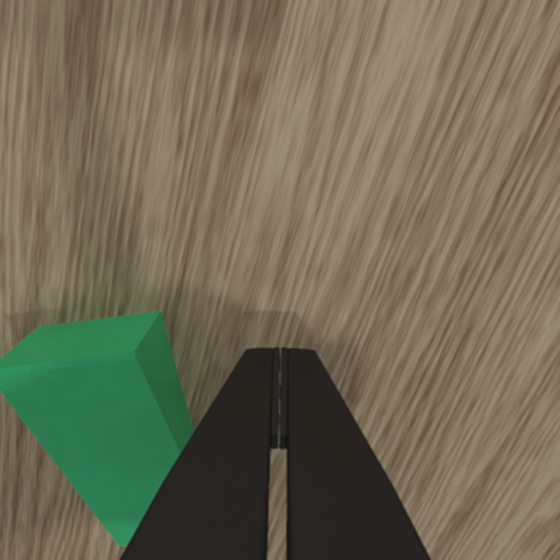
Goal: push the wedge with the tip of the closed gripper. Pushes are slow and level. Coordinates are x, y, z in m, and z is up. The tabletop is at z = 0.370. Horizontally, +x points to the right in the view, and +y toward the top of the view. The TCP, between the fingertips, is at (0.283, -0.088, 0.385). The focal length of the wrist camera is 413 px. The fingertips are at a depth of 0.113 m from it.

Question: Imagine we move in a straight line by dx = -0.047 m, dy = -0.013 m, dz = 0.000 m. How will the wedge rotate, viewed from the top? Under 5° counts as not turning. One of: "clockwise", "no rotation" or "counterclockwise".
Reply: counterclockwise
